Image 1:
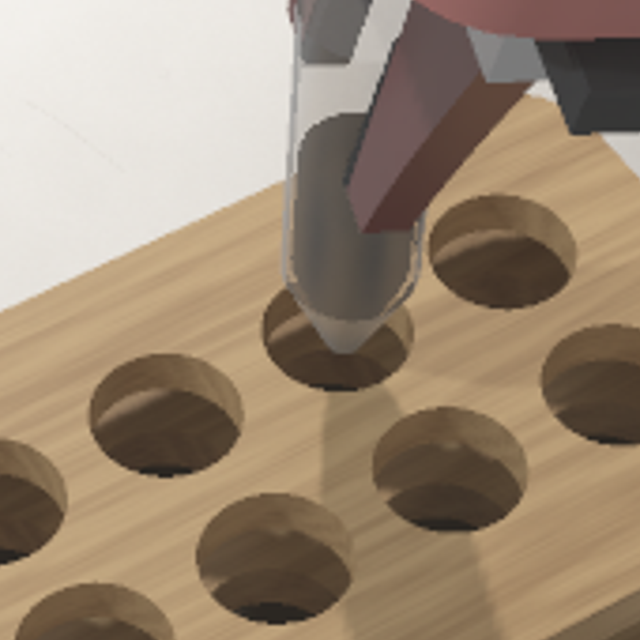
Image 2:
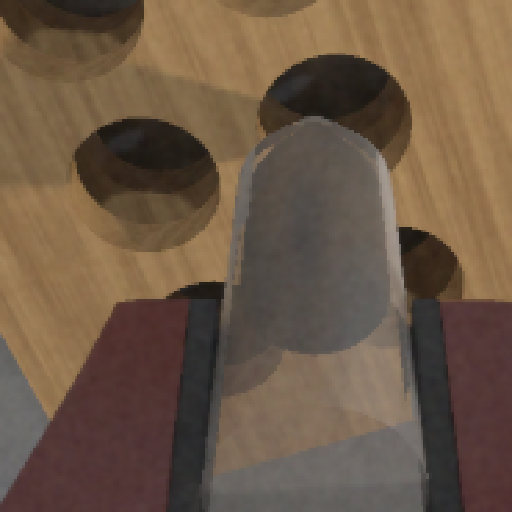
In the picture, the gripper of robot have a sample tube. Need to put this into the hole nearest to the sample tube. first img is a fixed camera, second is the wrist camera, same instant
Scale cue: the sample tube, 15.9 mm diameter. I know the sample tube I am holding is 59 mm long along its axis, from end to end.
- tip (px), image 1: x=343, y=340
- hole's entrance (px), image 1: x=337, y=331
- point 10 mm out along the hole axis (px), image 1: x=341, y=276
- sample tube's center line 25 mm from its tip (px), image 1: x=355, y=205
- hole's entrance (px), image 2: x=334, y=126
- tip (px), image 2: x=314, y=131
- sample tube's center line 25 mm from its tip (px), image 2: x=314, y=246
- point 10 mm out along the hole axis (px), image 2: x=339, y=166
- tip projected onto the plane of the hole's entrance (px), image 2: x=314, y=127
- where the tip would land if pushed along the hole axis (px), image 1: x=343, y=346
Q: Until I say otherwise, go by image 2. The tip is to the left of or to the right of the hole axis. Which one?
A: left
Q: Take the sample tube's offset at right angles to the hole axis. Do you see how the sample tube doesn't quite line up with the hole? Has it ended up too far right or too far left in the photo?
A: It's ended up too far left.
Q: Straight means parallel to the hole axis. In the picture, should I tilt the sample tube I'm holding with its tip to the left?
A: Yes
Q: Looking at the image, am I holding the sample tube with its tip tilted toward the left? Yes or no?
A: No
